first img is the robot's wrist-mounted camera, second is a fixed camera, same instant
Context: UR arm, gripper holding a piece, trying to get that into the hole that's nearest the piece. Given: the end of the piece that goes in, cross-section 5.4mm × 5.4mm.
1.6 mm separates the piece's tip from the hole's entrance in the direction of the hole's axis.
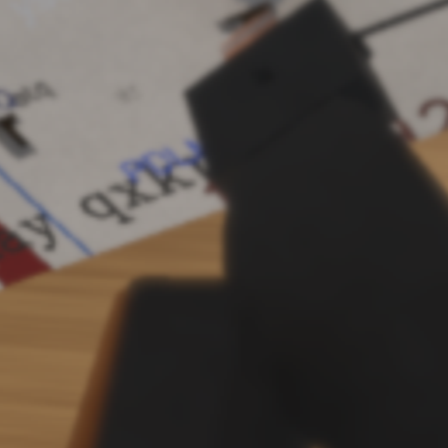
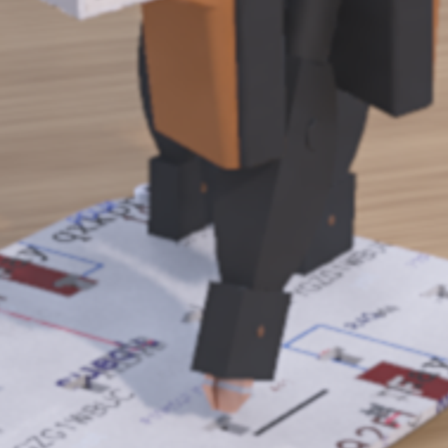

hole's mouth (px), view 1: x=258, y=33
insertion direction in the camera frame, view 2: [-0.03, 0.90, 0.44]
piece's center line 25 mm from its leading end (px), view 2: x=263, y=229
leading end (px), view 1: x=256, y=32
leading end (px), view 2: x=224, y=411
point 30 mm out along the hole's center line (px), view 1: x=224, y=323
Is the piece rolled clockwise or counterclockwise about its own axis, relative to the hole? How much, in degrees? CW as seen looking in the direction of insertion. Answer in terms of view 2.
2° counterclockwise
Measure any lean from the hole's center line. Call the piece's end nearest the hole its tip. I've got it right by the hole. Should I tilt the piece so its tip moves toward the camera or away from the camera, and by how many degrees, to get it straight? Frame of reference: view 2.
Tip away from the camera, 18°
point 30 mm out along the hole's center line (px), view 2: x=234, y=217
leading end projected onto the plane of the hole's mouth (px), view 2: x=224, y=422
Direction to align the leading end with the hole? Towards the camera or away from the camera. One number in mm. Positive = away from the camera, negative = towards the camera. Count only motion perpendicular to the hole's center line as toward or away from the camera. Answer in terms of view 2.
-1
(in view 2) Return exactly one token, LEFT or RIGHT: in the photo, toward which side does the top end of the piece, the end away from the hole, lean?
RIGHT
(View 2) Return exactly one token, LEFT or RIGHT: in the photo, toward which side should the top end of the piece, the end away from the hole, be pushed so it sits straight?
LEFT
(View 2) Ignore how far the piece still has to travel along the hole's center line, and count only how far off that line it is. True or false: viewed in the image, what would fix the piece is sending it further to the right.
True
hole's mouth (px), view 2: x=229, y=427
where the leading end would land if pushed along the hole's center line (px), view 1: x=258, y=20
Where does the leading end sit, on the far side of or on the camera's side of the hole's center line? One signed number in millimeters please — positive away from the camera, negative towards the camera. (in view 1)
-2
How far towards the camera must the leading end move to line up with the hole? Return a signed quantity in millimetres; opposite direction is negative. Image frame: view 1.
-2
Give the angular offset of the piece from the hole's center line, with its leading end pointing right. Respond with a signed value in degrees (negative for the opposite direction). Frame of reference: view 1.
-16
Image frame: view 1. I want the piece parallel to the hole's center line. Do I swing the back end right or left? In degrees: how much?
16° left
